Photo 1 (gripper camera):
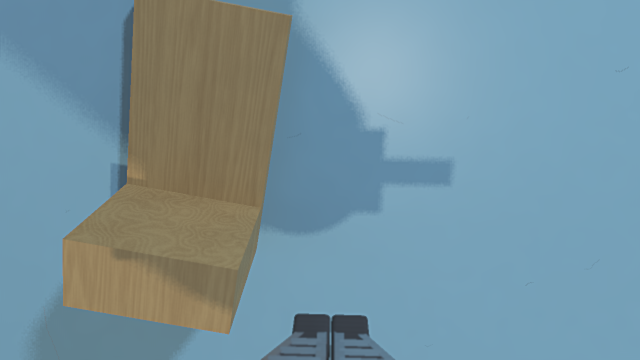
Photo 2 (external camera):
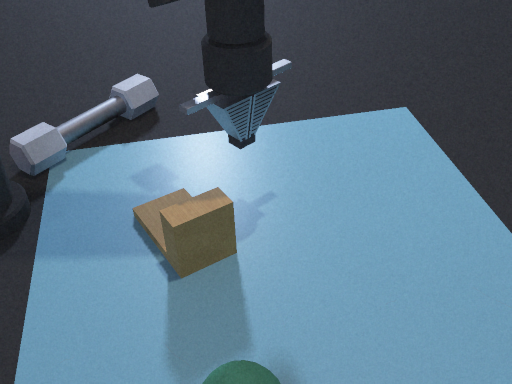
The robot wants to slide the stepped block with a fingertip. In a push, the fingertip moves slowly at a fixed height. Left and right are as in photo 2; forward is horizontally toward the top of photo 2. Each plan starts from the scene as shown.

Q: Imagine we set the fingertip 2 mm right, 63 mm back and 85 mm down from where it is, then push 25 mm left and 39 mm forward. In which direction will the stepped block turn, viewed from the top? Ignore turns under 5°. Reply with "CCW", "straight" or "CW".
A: CCW

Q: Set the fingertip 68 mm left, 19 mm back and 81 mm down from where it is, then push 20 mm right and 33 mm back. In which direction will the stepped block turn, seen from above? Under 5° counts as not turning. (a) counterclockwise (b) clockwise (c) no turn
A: a

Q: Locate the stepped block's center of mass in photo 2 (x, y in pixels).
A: (191, 228)
